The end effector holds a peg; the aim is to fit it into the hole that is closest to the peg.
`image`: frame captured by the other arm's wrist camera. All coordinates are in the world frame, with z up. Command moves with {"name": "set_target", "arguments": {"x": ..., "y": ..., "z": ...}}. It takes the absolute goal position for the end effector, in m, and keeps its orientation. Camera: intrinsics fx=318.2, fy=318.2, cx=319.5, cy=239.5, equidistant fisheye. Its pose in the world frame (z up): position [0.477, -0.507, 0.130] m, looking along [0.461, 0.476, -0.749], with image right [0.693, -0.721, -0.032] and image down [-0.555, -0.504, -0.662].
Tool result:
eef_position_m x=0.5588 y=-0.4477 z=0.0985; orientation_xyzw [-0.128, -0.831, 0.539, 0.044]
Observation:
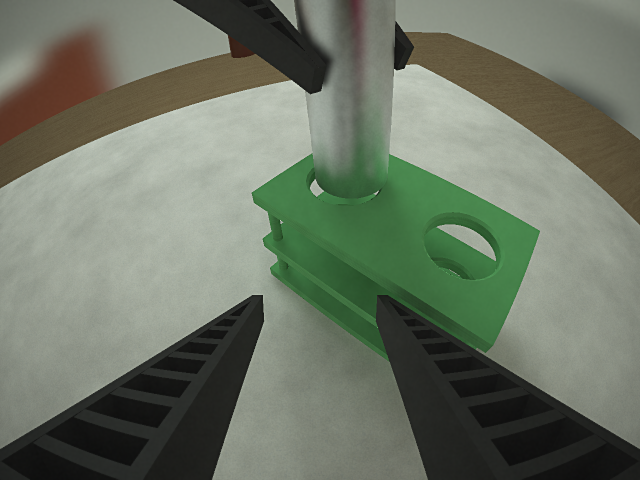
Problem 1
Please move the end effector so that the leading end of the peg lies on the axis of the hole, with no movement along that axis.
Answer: {"name": "set_target", "arguments": {"x": 0.5566, "y": -0.4458, "z": 0.0985}}
